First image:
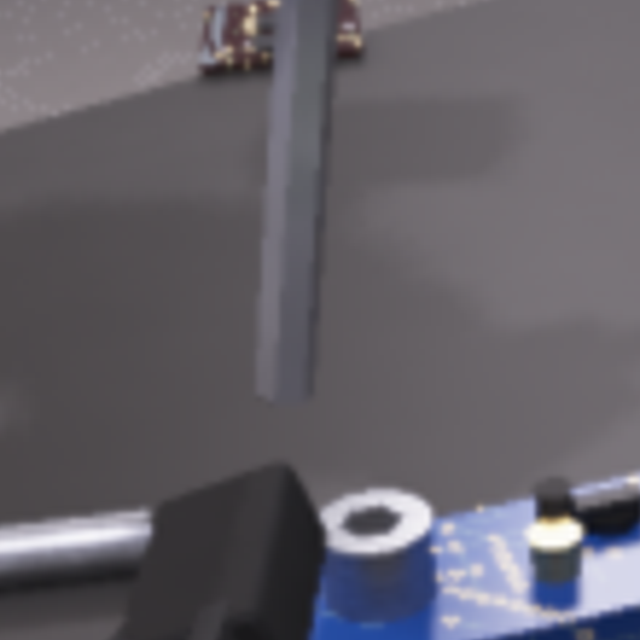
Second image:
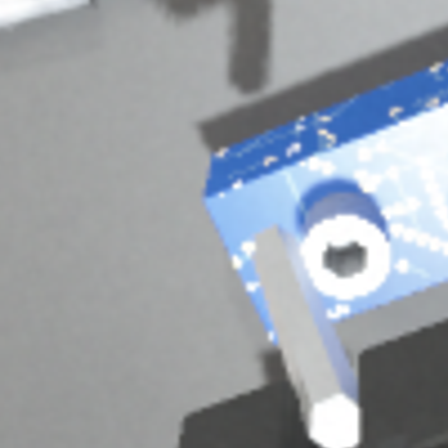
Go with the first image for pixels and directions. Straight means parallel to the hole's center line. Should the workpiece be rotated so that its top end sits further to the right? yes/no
no
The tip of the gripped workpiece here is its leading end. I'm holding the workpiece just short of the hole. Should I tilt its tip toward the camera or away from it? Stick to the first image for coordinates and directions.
Away from the camera.
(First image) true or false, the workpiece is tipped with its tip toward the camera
true
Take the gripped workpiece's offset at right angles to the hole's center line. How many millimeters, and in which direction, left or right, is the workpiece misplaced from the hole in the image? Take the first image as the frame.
6.3 mm, left
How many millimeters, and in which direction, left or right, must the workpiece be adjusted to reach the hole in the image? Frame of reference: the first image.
6.3 mm, right
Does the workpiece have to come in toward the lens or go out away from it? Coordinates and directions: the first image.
in
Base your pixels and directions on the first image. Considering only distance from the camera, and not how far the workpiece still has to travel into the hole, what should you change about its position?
Move it closer to the camera
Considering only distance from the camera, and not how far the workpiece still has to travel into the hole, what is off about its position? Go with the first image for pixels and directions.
It is too far from the camera
